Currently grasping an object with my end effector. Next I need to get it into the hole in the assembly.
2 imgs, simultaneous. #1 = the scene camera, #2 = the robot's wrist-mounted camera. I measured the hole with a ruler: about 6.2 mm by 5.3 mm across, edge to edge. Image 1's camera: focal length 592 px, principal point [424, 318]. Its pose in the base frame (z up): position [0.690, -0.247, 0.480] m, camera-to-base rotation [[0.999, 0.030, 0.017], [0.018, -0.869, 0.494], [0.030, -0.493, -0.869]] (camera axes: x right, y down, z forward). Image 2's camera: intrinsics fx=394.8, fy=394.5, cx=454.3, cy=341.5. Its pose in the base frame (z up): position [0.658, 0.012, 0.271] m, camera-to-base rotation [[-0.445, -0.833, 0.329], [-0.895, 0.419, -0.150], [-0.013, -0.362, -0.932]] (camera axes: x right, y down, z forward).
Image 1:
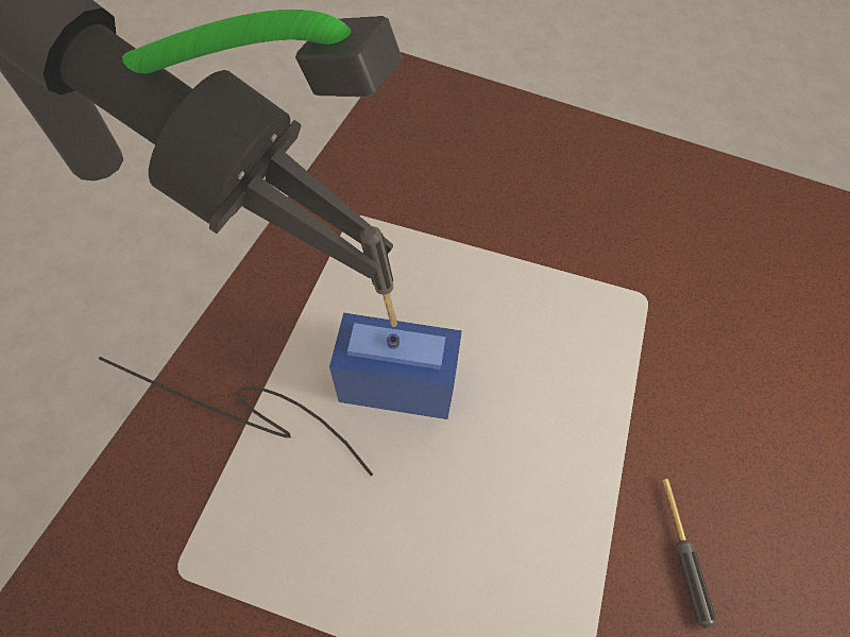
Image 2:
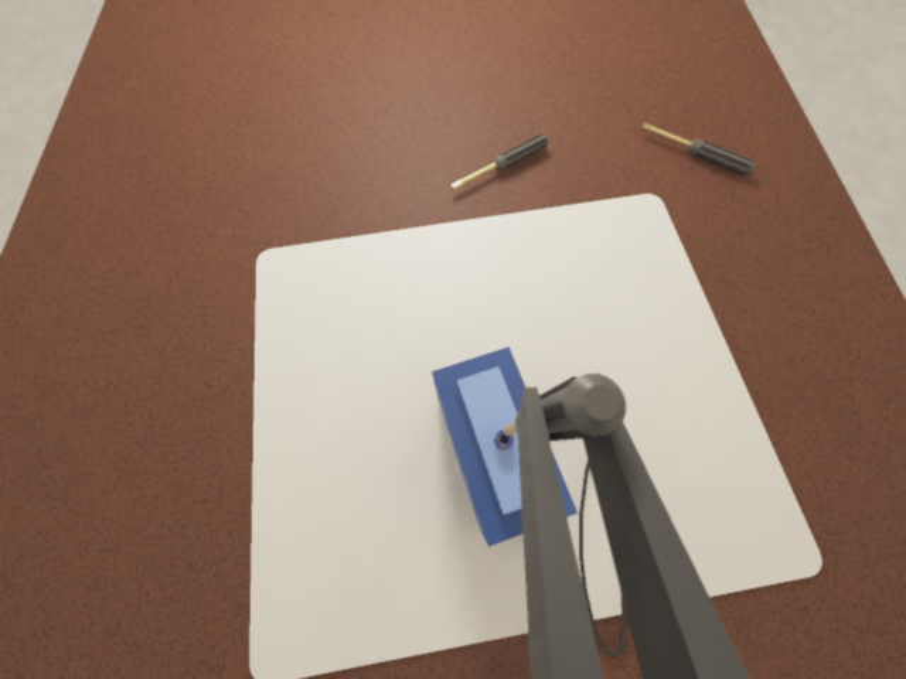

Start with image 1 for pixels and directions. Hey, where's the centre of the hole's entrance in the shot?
[393, 339]
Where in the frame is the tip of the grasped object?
[394, 324]
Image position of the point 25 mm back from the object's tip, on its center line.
[389, 308]
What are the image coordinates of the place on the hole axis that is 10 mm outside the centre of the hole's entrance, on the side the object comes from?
[393, 333]
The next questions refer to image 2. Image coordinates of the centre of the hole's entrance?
[504, 438]
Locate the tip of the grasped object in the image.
[508, 430]
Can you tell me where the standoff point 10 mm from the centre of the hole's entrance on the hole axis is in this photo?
[506, 436]
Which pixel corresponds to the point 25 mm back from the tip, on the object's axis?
[517, 427]
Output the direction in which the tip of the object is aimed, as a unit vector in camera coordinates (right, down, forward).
[-0.04, 0.27, 0.96]
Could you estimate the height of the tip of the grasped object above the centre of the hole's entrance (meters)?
0.0246
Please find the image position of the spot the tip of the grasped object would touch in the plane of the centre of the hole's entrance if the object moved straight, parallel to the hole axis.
[503, 437]
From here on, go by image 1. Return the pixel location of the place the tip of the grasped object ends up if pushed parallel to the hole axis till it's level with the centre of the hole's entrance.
[394, 338]
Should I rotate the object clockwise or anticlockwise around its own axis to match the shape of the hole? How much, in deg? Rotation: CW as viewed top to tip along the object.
Hard to tell from this view: probably between 3° clockwise and 31° anticlockwise. I'd look again from closer, or from another side.
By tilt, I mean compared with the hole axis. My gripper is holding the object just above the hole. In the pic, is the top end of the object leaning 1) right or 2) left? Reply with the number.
2
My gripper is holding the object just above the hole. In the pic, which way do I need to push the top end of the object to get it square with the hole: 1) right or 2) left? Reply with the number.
1
